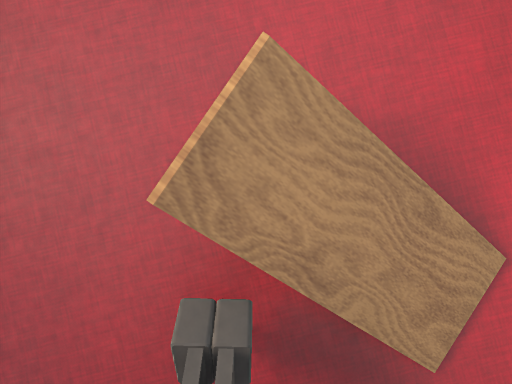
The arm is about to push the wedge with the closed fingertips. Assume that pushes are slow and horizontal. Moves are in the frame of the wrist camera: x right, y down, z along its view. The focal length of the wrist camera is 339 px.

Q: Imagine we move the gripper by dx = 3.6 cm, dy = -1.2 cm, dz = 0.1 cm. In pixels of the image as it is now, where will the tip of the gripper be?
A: [330, 281]

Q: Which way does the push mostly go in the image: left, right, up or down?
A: right

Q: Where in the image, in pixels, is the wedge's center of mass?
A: [315, 206]

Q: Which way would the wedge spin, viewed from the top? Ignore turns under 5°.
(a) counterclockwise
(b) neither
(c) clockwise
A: a

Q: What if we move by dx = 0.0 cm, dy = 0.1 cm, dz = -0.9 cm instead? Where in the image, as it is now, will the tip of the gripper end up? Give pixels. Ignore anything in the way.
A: [214, 333]
